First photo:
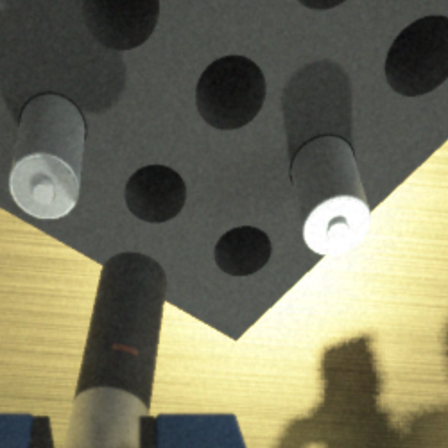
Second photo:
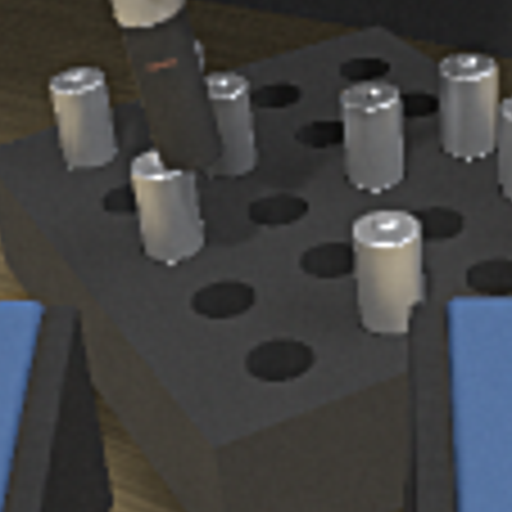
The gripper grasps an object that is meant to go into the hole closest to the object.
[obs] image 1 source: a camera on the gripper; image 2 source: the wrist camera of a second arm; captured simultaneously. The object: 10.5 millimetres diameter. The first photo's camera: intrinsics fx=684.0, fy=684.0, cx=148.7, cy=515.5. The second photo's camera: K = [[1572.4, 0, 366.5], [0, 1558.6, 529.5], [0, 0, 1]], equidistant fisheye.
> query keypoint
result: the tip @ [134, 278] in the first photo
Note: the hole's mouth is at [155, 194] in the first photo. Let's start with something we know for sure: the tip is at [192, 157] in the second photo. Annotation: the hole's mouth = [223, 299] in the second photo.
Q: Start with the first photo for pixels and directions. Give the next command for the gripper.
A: Tilt the object's tail end 6° to the right and 3° toward the viewer, pivoting on its tip. Move the object 3.5 mm to the right and 2.1 mm away from the viewer. Then guide it straight in.
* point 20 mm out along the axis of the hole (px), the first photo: [156, 266]
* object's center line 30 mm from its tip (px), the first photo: [107, 432]
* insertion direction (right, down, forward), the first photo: [0.00, -0.84, 0.55]
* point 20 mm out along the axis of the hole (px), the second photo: [209, 198]
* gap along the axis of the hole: 25.9 mm
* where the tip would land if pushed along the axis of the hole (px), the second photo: [212, 288]
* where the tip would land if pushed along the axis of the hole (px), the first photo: [135, 183]
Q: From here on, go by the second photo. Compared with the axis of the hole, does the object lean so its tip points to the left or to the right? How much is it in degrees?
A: right, 7°
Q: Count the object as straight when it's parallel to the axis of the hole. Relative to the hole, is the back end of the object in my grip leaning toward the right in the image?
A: No
